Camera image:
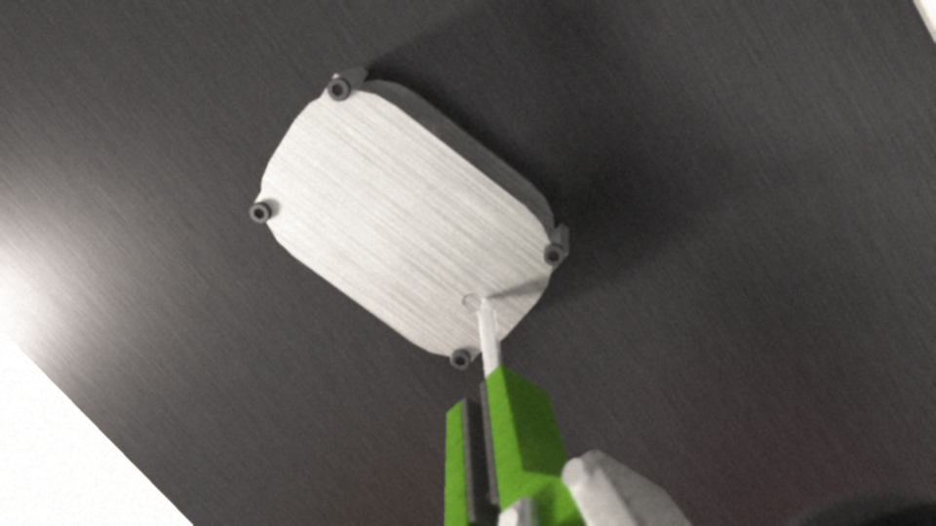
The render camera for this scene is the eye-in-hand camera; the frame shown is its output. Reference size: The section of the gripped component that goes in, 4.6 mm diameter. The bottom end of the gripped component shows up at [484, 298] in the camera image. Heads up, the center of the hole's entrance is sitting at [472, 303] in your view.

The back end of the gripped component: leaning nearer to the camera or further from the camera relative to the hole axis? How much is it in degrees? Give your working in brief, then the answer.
Leading end at [484, 298]
20 mm back along its center line: [490, 343]
If it were straight, that would be at [475, 331]
The difference has a component of 8.7 px further from the camera
At about 3.46 px/mm, that's 8.7 / 3.46 = 2.5 mm
Its back end leans asin(2.5 / 20) = 7° that way, so its leading end points nearer to the camera
So: 7 degrees further
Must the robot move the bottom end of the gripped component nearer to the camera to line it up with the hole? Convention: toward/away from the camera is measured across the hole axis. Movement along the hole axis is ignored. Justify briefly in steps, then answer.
Leading end at [484, 298], hole at [472, 303]
Gap along the axis ≈ 0.2 mm
Pushed straight in, it lands at [485, 298]
Its miss has a component of 8.8 px nearer to the camera
Scale that way ≈ 3.19 px/mm
Offset = 8.8 / 3.19 = 2.8 mm
So: no
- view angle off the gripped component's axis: 35 degrees
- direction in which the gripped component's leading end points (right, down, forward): [-0.05, -0.53, 0.84]
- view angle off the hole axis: 26 degrees
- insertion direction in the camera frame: [0.15, -0.36, 0.92]
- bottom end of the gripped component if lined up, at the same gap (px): [472, 304]
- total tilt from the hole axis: 16 degrees
